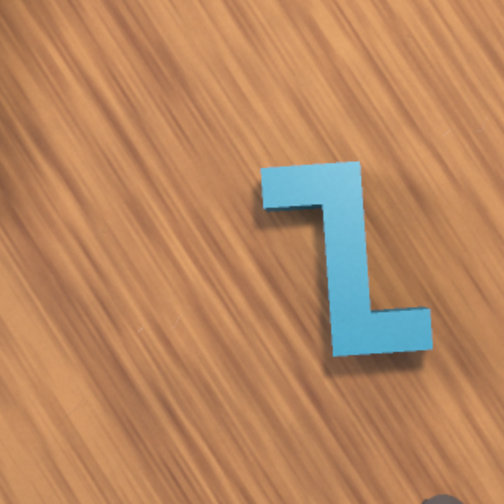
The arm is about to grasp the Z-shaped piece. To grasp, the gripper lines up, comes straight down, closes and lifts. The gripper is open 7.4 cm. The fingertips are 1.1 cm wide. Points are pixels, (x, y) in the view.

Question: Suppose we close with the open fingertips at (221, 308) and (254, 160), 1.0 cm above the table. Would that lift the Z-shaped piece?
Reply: No
